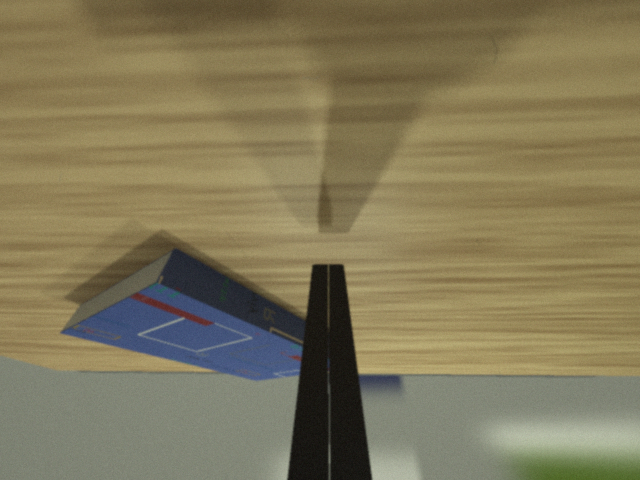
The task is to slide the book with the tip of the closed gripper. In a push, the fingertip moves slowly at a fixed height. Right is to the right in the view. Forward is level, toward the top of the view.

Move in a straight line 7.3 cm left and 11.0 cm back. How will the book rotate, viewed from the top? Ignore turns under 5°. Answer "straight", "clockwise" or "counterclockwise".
straight

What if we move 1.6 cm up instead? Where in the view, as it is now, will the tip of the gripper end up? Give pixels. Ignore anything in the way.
(328, 302)

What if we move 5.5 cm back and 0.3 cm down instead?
(325, 314)

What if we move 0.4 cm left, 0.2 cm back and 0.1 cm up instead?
(319, 273)
